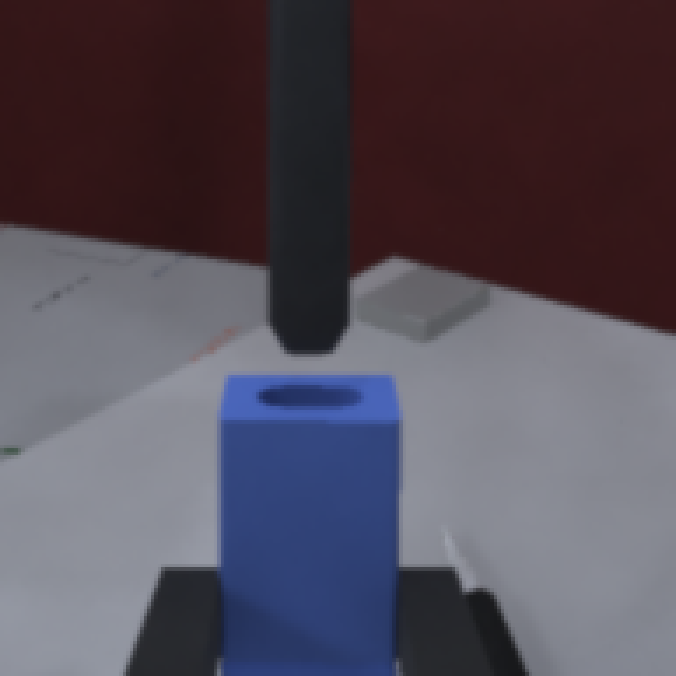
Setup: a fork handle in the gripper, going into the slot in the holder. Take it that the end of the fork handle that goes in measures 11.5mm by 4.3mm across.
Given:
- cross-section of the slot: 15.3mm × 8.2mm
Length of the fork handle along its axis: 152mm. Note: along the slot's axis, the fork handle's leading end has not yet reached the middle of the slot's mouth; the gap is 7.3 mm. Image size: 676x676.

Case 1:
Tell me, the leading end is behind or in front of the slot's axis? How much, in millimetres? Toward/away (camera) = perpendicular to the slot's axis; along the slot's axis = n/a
1.9 mm in front
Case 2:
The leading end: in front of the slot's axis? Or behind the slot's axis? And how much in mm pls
1.9 mm in front
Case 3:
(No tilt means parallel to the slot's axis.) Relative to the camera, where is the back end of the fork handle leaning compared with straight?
Away from the camera
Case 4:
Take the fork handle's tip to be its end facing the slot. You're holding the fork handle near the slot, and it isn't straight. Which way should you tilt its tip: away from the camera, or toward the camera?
away
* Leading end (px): (309, 352)
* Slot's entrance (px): (310, 396)
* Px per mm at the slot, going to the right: 7.0
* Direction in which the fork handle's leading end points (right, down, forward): [-0.01, 0.99, 0.12]
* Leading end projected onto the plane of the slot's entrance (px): (308, 401)
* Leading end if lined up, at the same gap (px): (310, 347)
